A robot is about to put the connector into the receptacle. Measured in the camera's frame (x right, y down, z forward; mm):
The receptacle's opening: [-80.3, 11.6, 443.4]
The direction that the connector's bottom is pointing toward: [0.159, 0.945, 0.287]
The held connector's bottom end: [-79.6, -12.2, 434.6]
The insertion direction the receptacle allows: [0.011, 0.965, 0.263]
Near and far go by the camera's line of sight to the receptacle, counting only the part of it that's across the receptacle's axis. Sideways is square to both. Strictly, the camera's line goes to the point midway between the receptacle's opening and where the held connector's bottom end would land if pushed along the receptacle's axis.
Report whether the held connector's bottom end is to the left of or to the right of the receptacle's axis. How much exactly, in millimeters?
0.6 mm right
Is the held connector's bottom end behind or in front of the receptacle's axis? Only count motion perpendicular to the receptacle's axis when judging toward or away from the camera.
in front
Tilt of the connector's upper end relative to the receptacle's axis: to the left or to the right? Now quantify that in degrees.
9 degrees left
